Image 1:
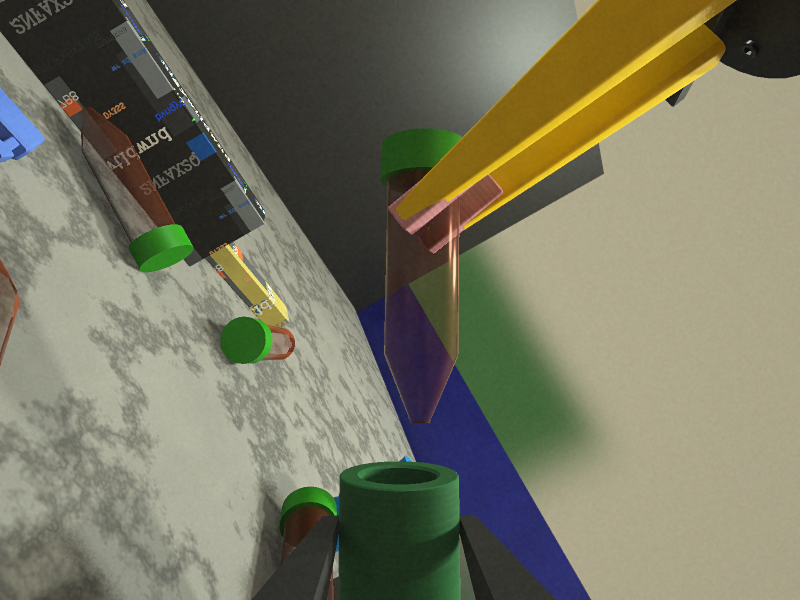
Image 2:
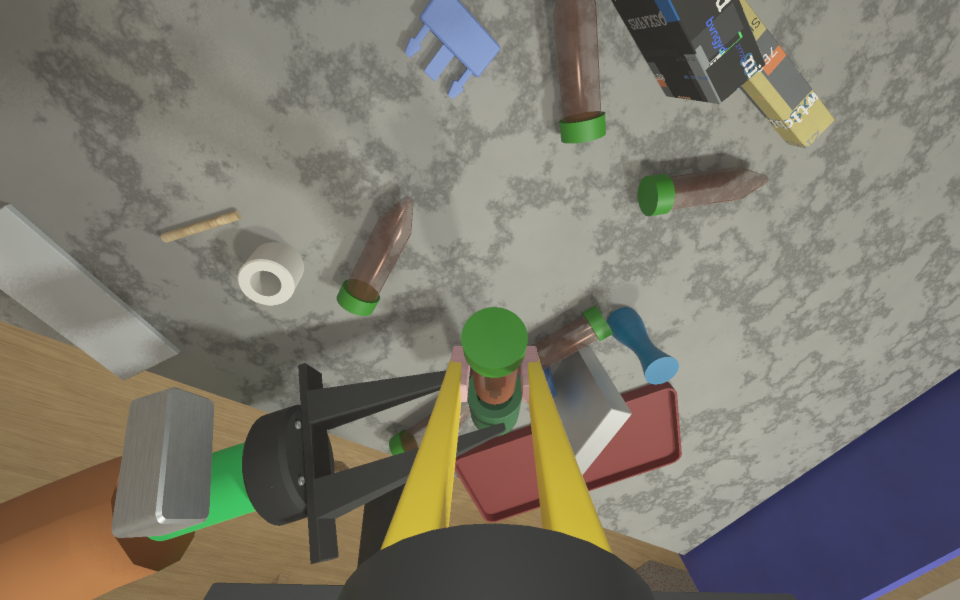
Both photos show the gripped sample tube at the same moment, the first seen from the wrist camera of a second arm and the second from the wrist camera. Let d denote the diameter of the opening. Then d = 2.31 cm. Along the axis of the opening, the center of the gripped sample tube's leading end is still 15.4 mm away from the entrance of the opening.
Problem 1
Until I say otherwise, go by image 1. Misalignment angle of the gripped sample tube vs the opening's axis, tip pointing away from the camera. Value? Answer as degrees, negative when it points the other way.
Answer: 0

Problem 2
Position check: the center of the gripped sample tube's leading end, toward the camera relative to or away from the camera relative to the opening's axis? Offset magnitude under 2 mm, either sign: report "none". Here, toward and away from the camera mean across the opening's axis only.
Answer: none

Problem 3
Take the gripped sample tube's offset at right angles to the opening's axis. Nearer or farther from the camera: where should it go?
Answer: farther

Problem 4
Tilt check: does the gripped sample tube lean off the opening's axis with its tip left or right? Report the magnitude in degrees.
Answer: Left, 1 degree

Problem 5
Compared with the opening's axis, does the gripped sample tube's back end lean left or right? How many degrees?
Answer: Right, 1 degree
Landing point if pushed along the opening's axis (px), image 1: (420,475)
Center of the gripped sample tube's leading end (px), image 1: (419,422)
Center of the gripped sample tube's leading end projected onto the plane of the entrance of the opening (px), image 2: (494,400)

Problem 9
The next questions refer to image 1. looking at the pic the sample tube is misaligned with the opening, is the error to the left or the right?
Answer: to the right

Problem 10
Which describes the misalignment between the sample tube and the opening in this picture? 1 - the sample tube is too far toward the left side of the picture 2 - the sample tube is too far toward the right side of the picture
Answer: 2
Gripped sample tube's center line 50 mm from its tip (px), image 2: (494,365)
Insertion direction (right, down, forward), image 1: [0.00, 1.00, -0.10]
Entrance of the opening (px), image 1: (399,473)
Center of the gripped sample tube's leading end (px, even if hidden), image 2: (494,393)
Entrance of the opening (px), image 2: (494,390)
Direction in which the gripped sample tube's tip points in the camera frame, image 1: [-0.02, 1.00, -0.09]
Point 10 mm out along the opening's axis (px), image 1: (398,439)
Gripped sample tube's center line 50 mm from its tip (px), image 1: (422,257)

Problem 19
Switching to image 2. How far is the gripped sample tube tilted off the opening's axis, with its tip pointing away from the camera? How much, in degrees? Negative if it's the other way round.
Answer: 1
